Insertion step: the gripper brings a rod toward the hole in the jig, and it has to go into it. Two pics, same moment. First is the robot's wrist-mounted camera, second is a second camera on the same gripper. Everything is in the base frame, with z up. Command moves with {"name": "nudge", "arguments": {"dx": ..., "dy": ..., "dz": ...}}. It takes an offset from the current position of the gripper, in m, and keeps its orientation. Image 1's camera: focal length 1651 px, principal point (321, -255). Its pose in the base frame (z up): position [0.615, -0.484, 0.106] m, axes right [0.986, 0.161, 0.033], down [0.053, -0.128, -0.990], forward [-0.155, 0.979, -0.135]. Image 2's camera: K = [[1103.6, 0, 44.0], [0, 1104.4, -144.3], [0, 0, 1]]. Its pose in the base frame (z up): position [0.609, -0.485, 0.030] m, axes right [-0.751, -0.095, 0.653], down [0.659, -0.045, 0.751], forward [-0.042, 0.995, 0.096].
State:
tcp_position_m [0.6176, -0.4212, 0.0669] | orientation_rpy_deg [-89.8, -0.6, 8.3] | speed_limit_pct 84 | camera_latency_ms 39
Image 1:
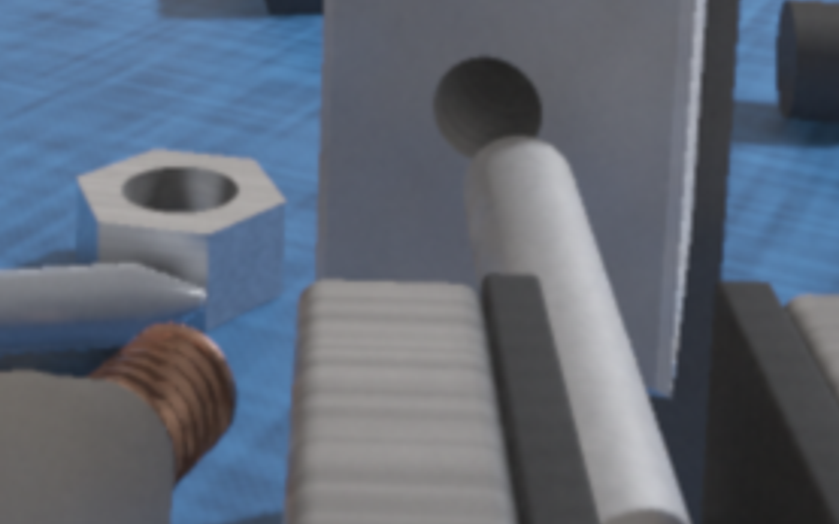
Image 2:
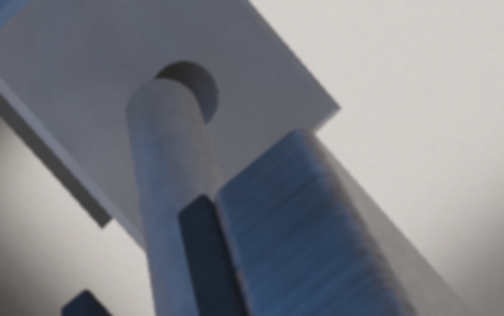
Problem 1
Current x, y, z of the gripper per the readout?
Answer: [0.6176, -0.4212, 0.0669]
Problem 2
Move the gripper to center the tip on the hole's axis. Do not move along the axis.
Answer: {"name": "nudge", "arguments": {"dx": -0.0031, "dy": 0.0003, "dz": 0.0025}}
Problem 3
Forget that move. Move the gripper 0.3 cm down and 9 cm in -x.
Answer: {"name": "nudge", "arguments": {"dx": -0.0900, "dy": 0.0000, "dz": -0.0030}}
